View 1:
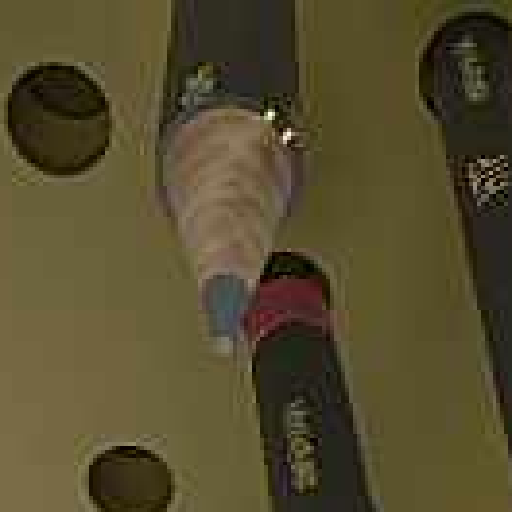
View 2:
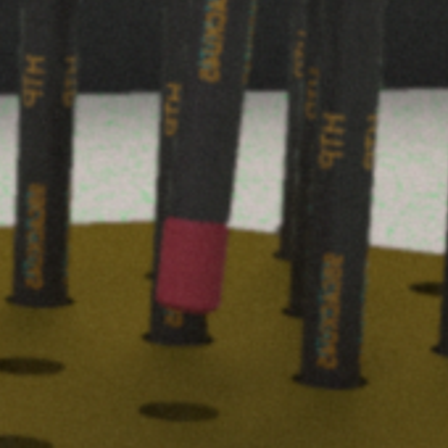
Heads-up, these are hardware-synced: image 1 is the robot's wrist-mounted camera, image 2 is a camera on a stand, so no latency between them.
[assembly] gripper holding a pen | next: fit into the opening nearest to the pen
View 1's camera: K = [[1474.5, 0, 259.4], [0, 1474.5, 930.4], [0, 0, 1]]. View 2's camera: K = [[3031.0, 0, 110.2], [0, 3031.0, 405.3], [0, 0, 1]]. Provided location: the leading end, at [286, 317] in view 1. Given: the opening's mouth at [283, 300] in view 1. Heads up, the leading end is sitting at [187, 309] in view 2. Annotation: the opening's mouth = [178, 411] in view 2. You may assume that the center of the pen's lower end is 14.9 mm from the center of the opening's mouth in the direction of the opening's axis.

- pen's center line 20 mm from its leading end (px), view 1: [299, 385]
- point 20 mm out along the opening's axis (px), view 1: [285, 378]
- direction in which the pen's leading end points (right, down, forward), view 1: [-0.06, -0.68, 0.73]
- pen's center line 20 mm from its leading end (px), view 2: [202, 178]
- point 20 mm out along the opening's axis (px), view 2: [185, 283]
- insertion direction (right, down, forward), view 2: [-0.04, 0.97, 0.25]
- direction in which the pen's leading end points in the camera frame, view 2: [-0.11, 0.98, 0.16]
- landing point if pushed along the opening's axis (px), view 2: [182, 403]
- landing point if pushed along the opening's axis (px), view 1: [284, 261]
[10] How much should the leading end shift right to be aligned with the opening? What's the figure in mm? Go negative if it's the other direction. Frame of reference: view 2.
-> -1
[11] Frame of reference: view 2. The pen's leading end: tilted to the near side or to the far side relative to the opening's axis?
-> near side
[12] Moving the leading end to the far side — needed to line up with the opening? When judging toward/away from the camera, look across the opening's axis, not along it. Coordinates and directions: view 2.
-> no
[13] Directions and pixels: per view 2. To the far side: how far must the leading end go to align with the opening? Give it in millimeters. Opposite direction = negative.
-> -5
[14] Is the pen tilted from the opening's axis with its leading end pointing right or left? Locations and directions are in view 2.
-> left
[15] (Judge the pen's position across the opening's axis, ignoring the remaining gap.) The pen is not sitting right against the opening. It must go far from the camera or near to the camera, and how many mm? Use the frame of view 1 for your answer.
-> Far from the camera, by 5 mm.
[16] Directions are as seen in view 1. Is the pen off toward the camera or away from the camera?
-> toward the camera
